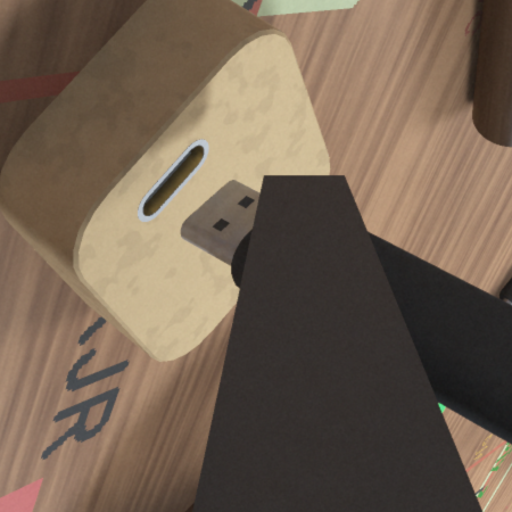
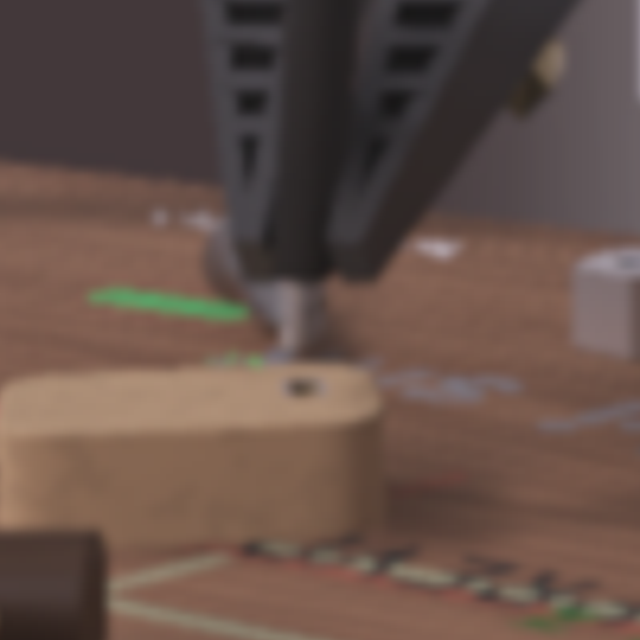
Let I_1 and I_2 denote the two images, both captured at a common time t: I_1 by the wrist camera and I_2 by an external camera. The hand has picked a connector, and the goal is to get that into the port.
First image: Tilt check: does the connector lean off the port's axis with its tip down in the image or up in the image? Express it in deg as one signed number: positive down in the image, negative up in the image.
6.5

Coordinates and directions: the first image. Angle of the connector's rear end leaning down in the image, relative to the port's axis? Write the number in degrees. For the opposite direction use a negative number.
-6.5

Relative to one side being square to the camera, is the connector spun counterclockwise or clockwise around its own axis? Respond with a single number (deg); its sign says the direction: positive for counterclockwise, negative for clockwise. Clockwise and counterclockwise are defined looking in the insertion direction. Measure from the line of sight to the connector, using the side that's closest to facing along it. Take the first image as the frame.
-35.5

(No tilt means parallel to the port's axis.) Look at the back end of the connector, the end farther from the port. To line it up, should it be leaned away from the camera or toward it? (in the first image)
Away

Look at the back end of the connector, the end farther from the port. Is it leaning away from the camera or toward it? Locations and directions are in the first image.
Toward it

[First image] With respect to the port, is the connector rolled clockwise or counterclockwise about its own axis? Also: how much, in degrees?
Clockwise, 20.0°

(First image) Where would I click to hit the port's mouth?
x=173, y=180

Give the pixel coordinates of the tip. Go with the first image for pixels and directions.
x=207, y=208

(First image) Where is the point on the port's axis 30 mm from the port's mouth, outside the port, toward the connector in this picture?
x=419, y=359

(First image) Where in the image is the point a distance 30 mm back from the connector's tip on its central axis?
x=482, y=357

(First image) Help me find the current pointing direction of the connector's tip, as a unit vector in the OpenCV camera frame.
[-0.77, -0.44, 0.46]

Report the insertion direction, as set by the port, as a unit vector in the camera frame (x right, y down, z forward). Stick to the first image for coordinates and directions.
[-0.72, -0.55, 0.42]

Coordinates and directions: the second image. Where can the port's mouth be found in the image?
x=304, y=387

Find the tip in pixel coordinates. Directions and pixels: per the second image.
x=303, y=339

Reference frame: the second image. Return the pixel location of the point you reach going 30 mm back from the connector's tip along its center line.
x=320, y=45

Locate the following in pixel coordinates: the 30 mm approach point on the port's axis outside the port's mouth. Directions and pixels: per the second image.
x=299, y=89

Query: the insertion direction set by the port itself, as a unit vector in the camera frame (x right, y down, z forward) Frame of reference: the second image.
[0.01, 1.00, 0.08]

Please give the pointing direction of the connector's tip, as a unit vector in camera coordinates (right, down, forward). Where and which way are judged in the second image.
[-0.08, 0.98, 0.16]

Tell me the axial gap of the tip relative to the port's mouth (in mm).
5 mm

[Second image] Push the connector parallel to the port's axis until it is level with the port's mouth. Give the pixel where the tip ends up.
x=304, y=387

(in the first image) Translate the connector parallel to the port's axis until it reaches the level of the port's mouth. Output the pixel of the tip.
x=171, y=182
